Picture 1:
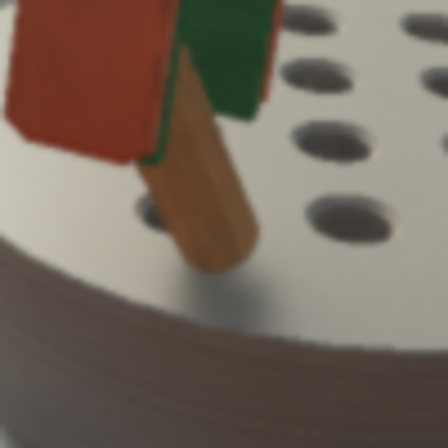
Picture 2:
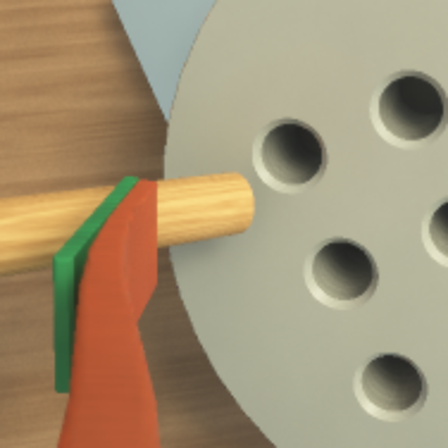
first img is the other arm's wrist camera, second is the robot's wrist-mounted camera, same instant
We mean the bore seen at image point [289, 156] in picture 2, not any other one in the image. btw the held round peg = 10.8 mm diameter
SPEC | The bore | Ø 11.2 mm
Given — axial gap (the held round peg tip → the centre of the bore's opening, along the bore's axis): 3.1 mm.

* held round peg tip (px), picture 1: (218, 236)
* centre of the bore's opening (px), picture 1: (184, 211)
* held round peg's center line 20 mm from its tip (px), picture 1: (179, 151)
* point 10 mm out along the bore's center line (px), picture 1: (189, 145)
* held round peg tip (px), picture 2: (234, 203)
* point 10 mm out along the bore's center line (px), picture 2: (272, 171)
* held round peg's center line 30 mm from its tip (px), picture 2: (70, 227)
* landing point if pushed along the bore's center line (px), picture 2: (240, 197)
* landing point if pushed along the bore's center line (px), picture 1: (216, 257)

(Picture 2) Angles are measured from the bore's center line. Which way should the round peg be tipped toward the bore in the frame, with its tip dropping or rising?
rising

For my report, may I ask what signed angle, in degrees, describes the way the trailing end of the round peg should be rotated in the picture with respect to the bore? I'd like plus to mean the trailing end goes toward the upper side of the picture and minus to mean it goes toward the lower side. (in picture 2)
-6°

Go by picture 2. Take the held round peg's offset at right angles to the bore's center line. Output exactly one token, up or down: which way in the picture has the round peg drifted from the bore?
down

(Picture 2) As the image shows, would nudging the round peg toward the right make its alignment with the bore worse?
No

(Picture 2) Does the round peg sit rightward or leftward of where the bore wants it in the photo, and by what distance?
Leftward, 9.2 mm

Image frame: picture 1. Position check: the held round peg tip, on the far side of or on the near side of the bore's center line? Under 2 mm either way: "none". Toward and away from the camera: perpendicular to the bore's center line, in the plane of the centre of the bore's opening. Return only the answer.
near side
